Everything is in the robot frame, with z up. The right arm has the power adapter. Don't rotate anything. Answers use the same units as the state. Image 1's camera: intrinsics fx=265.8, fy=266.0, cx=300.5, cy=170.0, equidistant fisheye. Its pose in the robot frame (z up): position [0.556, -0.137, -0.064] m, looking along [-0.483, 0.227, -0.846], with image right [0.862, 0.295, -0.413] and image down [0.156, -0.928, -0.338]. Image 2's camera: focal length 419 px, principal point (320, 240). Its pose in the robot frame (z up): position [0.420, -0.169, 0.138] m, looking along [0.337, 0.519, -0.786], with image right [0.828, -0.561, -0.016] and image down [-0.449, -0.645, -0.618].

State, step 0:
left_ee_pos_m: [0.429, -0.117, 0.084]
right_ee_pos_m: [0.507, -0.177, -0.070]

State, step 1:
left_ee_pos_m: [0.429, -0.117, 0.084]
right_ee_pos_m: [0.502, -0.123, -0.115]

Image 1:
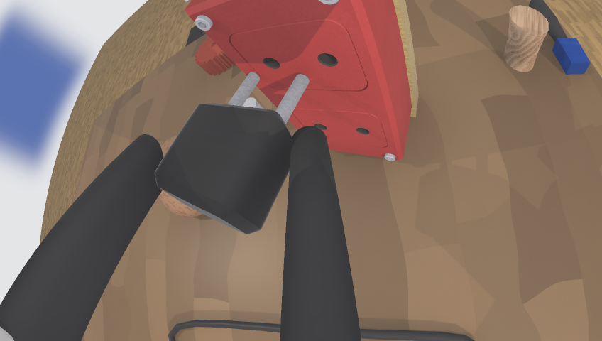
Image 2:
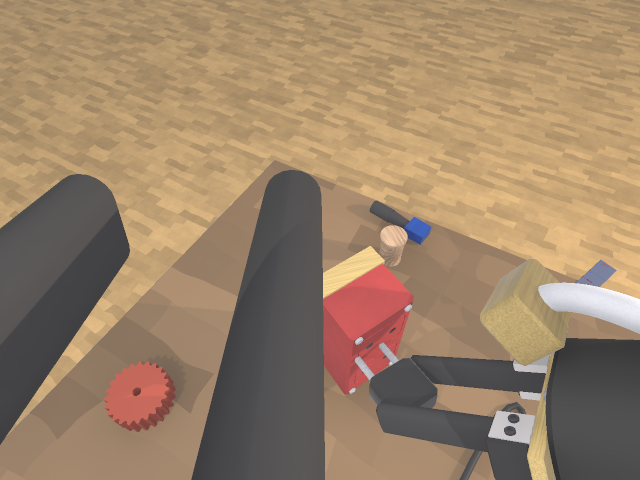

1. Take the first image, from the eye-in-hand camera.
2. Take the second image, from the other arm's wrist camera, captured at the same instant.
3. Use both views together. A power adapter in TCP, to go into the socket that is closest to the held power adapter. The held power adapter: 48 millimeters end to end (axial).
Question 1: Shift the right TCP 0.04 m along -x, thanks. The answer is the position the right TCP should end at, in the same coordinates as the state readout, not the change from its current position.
[0.462, -0.123, -0.115]
